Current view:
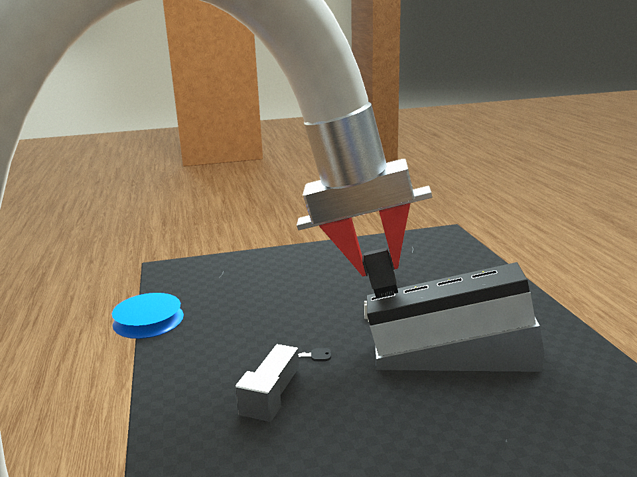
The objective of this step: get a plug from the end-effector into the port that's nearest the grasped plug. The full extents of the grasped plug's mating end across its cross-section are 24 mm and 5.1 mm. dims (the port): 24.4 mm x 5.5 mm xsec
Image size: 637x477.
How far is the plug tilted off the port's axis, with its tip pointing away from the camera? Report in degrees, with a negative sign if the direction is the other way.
0
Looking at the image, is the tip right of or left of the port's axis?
Right
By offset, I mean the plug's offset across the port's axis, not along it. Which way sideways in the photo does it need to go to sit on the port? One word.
left
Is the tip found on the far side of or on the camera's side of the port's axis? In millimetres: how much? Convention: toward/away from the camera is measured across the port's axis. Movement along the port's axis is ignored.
Unclear from this view: probably between 7.0 mm to the camera's side and 3.0 mm to the far side. I'd look again from closer, or from another side.
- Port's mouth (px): (382, 296)
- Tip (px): (386, 294)
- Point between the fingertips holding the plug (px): (380, 270)
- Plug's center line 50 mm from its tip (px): (375, 251)
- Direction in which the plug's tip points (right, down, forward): [0.28, 0.90, 0.35]
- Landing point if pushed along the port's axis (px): (387, 296)
